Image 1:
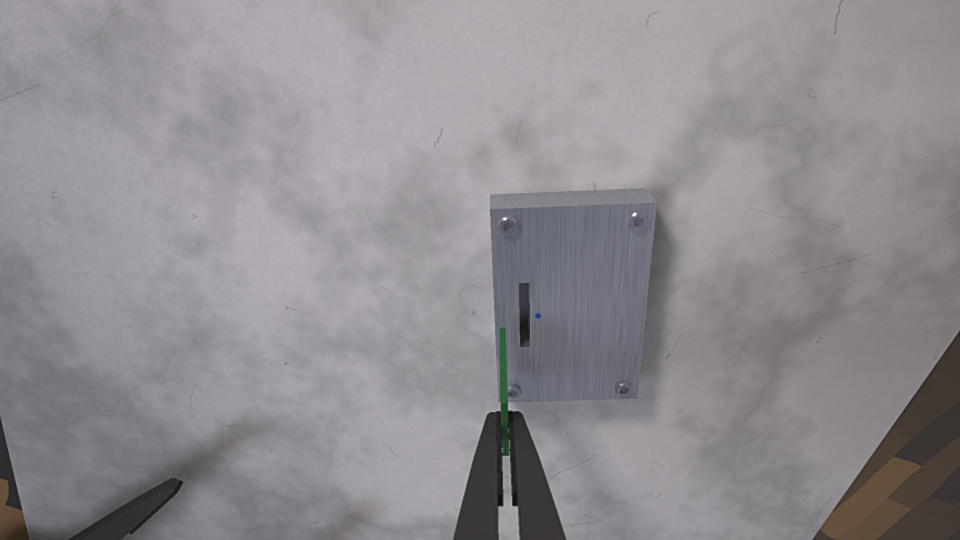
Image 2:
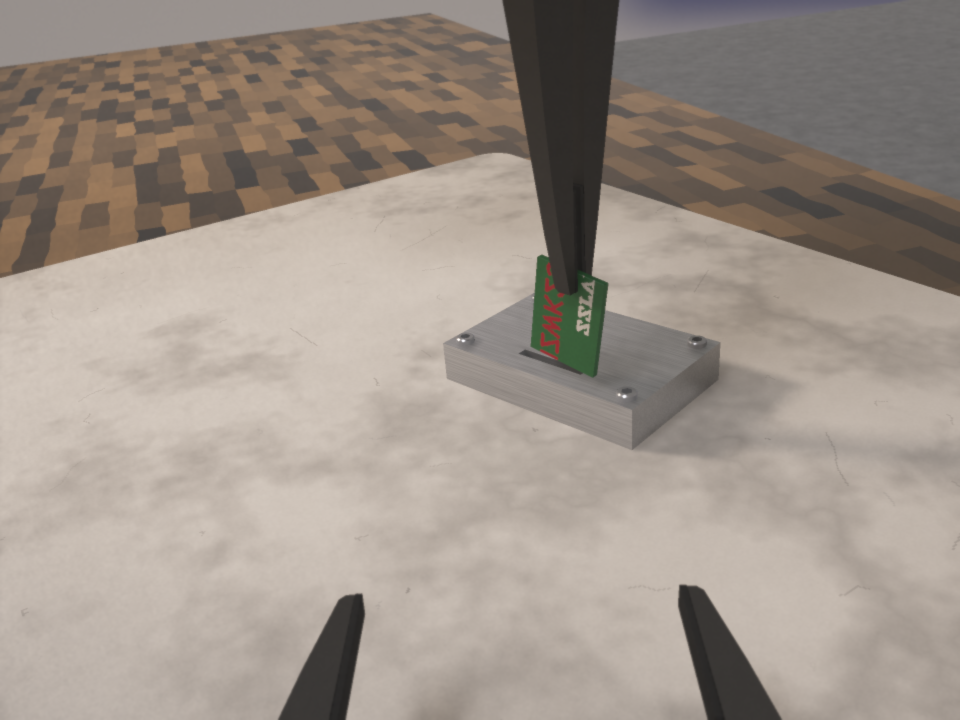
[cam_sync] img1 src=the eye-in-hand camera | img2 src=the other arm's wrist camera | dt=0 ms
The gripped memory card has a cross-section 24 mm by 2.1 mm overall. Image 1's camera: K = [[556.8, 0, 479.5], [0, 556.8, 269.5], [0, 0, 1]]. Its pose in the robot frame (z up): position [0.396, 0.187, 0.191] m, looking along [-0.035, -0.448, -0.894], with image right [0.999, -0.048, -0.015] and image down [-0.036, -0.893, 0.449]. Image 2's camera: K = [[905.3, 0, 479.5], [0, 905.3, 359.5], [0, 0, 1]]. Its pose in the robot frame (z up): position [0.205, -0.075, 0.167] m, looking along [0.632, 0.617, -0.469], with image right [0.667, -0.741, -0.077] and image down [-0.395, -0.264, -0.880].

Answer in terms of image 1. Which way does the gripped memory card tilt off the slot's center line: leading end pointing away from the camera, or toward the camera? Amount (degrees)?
Toward, 9°
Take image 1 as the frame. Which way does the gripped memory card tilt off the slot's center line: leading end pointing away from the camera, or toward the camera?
Toward
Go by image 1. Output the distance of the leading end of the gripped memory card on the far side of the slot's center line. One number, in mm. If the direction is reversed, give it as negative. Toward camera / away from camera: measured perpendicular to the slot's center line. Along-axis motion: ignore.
10
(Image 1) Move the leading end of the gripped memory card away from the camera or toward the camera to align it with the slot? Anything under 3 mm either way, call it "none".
Toward
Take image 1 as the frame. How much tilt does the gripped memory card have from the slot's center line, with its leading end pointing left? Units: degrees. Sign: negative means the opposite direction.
-1
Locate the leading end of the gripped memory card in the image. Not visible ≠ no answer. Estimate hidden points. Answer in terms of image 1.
(503, 353)
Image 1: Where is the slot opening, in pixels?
(524, 315)
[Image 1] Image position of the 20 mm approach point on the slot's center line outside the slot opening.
(528, 349)
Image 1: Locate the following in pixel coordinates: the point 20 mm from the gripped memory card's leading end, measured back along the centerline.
(504, 399)
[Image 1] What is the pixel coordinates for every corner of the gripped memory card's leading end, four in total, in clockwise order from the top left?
(499, 327), (505, 327), (507, 378), (501, 378)
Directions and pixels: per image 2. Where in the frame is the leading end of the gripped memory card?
(563, 361)
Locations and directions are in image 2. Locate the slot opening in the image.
(552, 361)
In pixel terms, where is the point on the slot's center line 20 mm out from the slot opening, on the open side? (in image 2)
(549, 305)
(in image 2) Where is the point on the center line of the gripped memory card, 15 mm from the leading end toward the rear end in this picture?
(567, 319)
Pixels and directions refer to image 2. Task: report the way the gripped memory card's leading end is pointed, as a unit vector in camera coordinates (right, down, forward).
[-0.03, 0.82, 0.57]
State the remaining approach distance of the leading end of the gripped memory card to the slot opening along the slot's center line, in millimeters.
7 mm
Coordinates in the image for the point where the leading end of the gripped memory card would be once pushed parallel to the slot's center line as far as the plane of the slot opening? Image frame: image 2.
(563, 380)
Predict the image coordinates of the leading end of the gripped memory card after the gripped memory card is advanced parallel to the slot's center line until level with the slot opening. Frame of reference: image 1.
(503, 342)
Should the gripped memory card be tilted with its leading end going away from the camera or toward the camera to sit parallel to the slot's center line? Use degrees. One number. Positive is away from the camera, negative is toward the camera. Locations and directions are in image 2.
-6
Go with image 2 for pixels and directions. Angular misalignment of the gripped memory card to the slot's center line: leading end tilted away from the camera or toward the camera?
Away
